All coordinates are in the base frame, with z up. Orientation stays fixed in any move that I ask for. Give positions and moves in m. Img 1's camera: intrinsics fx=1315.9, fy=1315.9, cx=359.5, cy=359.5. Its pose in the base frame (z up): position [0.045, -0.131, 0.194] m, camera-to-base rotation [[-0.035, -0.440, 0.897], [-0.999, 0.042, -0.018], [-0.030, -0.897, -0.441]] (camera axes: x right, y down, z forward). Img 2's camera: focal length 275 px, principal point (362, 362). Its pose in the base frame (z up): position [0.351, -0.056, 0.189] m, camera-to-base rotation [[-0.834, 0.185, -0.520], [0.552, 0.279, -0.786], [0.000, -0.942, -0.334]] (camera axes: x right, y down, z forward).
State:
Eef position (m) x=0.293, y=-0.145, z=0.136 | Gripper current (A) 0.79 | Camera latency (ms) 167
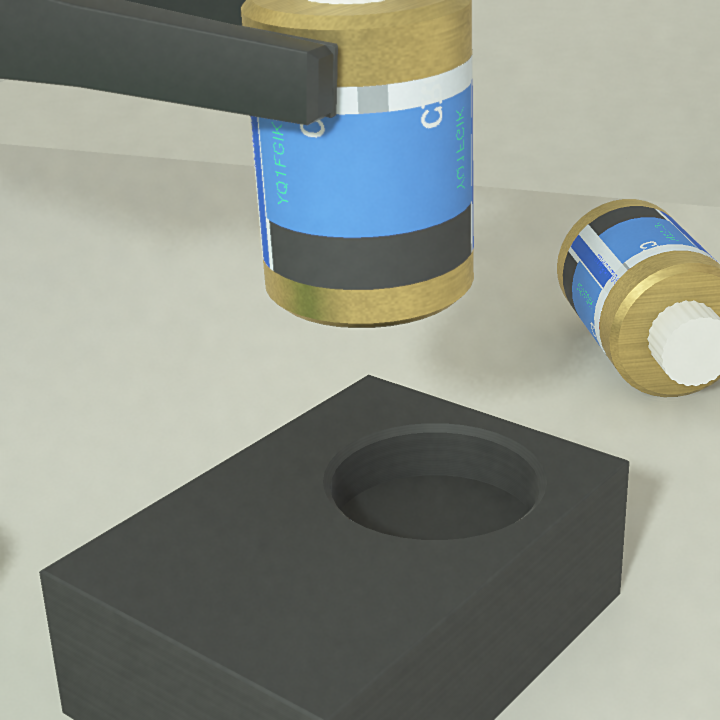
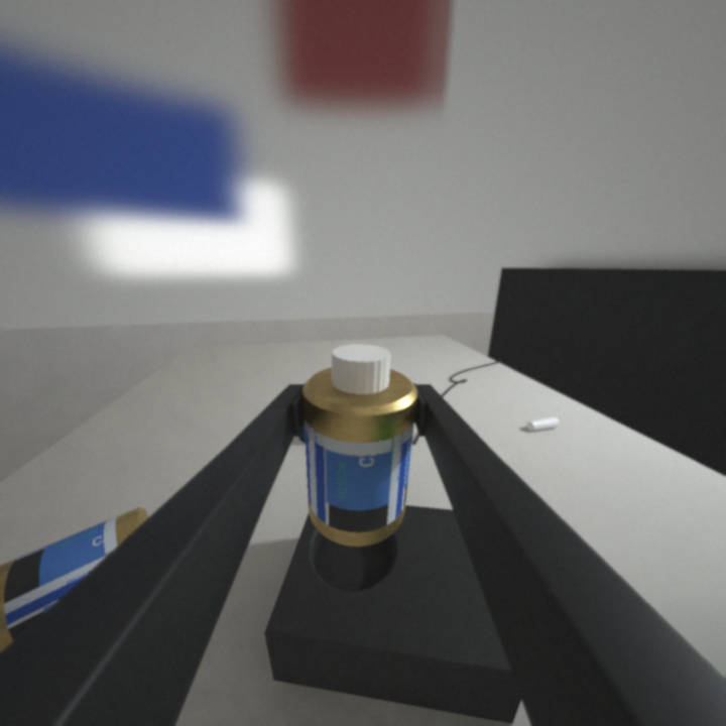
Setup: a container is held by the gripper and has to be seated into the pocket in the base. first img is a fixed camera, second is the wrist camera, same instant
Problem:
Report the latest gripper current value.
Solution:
0.79 A
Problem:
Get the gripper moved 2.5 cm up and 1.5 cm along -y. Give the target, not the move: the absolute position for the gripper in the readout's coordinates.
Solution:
x=0.293, y=-0.160, z=0.161
